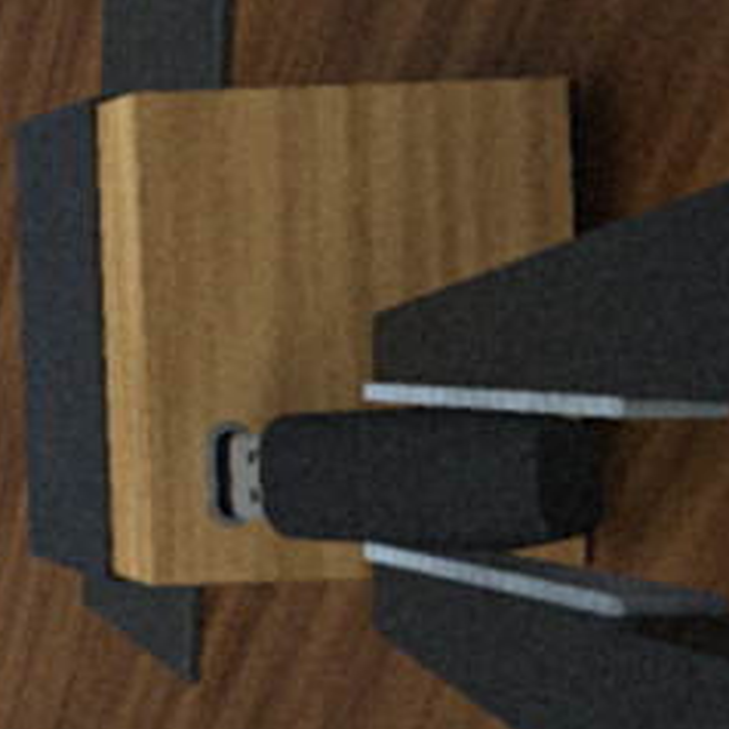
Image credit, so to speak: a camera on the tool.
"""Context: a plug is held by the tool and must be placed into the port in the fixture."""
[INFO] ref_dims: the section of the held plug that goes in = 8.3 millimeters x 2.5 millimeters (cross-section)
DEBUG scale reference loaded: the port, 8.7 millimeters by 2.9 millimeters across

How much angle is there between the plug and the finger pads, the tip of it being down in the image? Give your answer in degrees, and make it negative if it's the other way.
5

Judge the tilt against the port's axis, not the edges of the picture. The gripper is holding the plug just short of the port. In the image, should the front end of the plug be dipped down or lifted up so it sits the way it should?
up

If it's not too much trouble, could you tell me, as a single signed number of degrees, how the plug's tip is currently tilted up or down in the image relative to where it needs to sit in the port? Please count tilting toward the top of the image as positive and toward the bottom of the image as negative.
-6°

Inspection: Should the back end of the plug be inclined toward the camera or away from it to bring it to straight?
The back end should be inclined 6° toward the camera.

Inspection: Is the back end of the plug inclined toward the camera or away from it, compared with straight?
The back end is inclined 6° away from the camera.
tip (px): (241, 476)
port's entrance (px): (230, 474)
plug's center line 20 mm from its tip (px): (398, 476)
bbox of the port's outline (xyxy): [214, 430, 246, 518]
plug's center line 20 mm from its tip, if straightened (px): (370, 498)
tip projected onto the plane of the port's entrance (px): (230, 474)
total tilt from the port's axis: 9 deg
